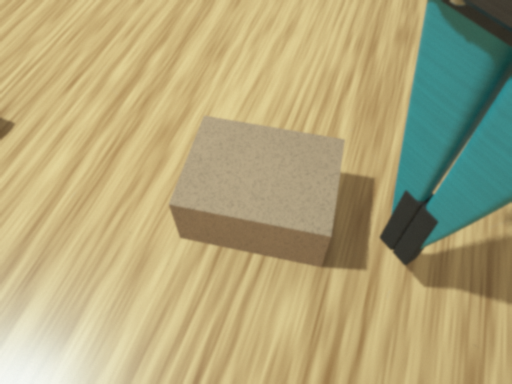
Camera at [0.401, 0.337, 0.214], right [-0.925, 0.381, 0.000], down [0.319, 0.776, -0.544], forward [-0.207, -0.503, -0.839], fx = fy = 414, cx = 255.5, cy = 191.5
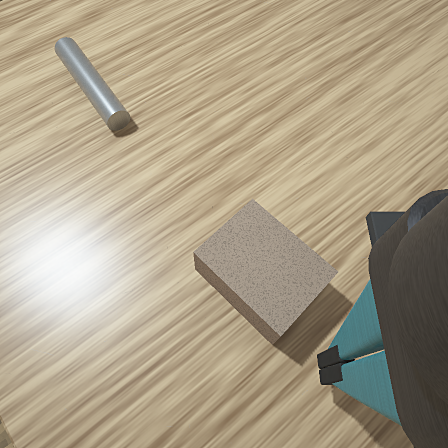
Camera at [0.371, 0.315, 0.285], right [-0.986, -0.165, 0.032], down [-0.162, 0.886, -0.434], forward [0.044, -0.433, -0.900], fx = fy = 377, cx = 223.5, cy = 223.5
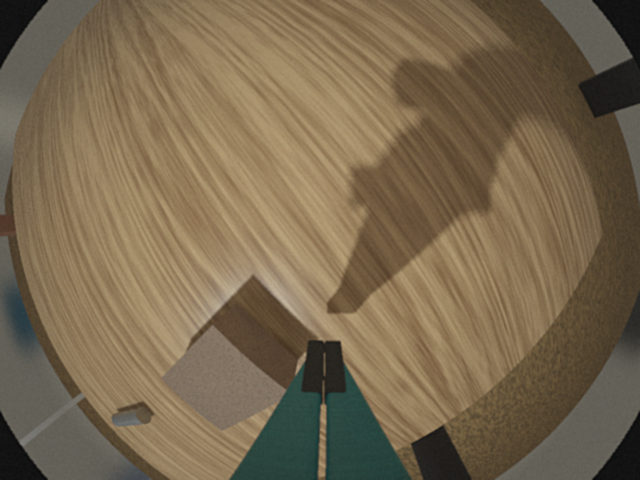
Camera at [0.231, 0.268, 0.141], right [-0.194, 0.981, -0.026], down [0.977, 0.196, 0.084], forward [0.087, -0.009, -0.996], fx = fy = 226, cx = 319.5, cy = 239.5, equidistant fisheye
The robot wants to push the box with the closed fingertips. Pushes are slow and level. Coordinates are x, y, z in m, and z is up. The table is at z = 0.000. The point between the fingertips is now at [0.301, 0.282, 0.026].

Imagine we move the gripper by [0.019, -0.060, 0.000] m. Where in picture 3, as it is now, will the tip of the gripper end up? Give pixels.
[225, 347]

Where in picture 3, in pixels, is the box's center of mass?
[226, 373]

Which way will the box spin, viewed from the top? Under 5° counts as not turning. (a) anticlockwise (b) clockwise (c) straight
a

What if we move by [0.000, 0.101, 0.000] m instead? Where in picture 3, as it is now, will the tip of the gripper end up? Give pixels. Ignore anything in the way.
[466, 356]

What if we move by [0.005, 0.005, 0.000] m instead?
[331, 354]

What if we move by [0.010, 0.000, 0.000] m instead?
[321, 360]
